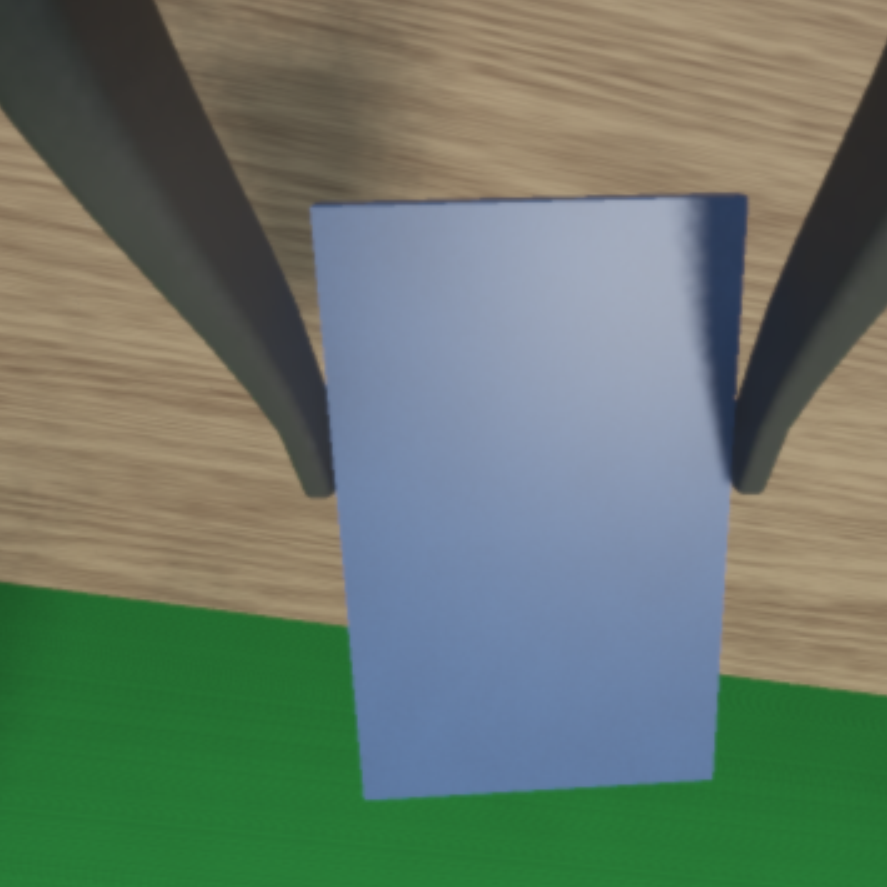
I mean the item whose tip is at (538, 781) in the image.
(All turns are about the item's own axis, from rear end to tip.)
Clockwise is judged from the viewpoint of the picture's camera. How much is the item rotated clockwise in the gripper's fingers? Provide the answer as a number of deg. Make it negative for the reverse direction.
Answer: -5
